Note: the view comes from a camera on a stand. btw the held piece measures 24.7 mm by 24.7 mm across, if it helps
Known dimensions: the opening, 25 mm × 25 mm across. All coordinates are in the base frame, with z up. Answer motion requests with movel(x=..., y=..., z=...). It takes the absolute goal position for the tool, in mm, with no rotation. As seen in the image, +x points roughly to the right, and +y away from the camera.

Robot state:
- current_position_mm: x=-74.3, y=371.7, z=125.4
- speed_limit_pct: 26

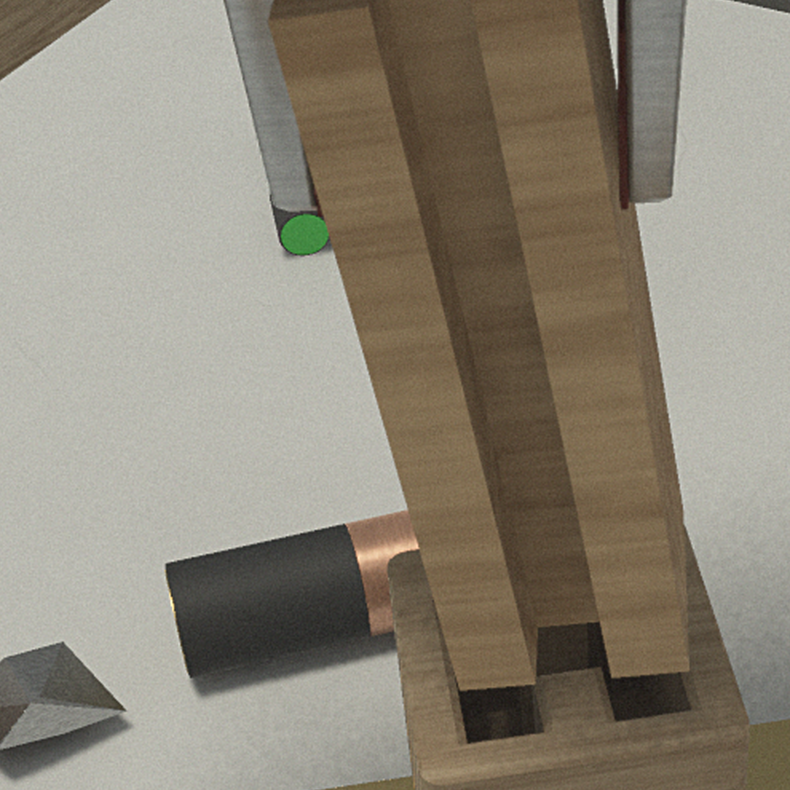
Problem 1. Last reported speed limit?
26%
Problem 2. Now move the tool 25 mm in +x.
movel(x=-49.3, y=371.7, z=125.4)
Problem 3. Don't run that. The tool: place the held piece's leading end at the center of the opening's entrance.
movel(x=-76.1, y=372.9, z=117.7)
